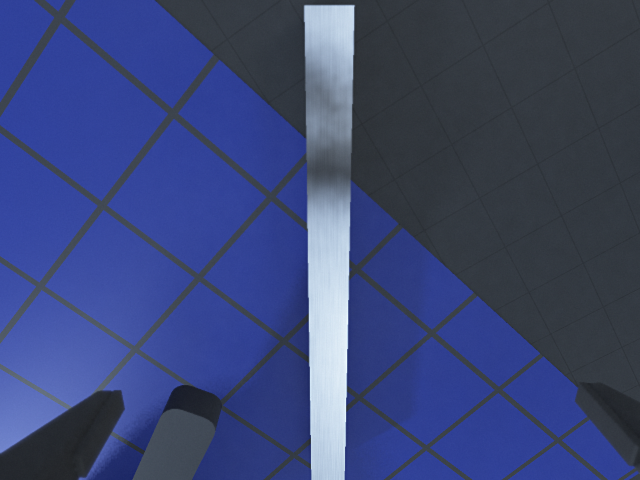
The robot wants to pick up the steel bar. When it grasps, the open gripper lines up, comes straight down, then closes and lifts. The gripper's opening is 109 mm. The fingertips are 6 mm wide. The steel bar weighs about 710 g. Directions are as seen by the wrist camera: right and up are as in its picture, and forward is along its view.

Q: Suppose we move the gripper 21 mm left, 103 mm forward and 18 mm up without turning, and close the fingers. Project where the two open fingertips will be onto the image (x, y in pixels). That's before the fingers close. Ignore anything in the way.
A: (178, 280) and (405, 278)

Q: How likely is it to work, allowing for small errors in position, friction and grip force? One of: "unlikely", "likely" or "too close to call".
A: likely

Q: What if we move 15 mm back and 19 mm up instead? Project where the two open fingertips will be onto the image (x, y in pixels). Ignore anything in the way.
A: (91, 329) and (617, 323)

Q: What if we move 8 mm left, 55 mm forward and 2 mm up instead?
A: (170, 337) and (465, 333)

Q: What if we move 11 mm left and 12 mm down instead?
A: (77, 450) and (530, 442)

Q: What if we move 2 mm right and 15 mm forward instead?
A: (156, 378) and (550, 372)
